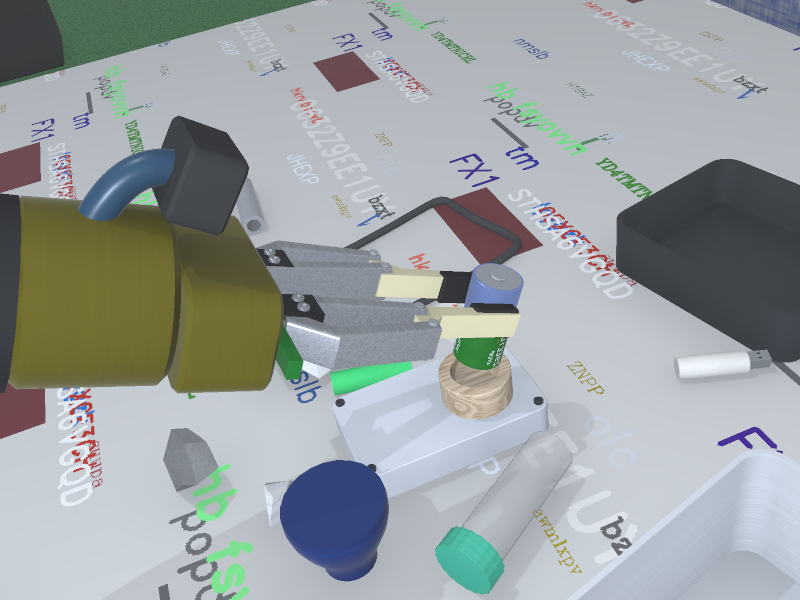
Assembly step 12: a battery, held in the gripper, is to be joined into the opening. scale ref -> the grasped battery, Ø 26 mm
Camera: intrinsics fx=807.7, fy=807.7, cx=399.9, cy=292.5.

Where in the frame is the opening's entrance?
(474, 369)
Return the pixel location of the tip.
(476, 354)
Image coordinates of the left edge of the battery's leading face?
(452, 351)
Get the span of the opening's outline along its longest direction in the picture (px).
49
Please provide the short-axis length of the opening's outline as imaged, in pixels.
34
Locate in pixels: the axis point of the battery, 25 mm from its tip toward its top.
(487, 317)
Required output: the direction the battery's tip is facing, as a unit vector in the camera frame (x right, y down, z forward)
[-0.16, 0.82, 0.54]
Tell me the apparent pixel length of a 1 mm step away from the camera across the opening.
1.3
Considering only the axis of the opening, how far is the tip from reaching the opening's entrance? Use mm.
11.1 mm
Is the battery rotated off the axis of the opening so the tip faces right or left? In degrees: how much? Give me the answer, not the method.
18° left
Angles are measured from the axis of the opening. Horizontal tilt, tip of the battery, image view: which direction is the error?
Left
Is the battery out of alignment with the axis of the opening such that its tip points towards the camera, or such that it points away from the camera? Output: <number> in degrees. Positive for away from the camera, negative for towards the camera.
-5
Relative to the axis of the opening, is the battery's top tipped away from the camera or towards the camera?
away
